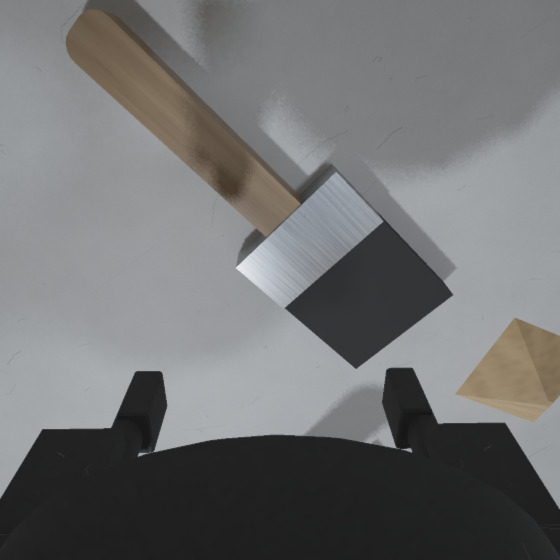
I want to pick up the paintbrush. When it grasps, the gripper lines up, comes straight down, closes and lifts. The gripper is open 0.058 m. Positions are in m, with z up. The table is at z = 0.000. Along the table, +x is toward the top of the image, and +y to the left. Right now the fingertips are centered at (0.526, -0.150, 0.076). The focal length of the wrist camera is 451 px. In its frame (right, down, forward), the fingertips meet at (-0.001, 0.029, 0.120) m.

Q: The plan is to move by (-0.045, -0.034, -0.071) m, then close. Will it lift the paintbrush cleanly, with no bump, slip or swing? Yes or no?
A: No

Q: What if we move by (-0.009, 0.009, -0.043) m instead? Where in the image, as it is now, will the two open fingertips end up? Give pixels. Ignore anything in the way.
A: (167, 328) and (328, 326)

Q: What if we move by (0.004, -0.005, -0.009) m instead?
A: (189, 355) and (395, 353)

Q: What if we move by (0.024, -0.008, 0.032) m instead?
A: (159, 403) and (484, 399)
